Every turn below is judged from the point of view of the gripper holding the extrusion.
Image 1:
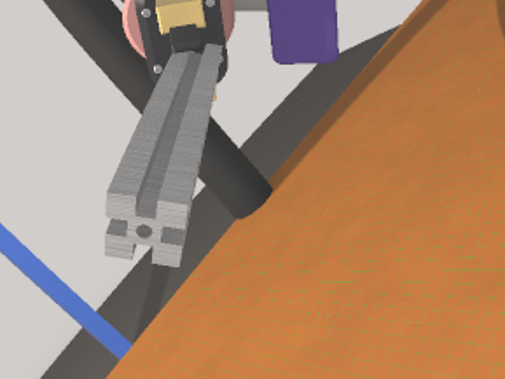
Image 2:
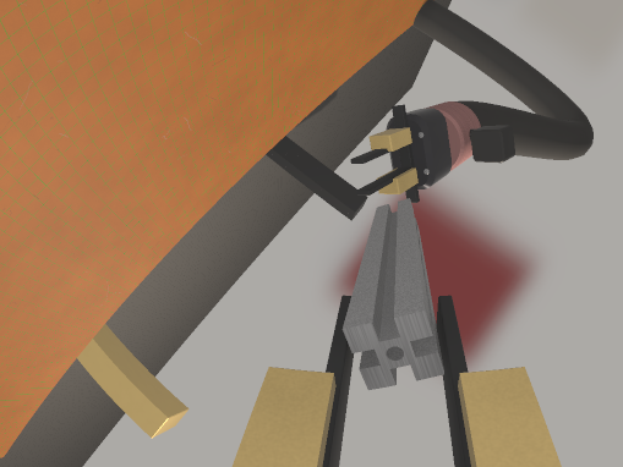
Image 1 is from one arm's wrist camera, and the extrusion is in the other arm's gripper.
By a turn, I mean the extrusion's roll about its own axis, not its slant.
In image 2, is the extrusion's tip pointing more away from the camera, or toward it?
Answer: away
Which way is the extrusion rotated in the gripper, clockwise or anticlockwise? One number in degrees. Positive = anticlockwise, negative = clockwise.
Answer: 16
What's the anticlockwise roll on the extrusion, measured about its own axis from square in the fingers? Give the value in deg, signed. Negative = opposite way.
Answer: 16
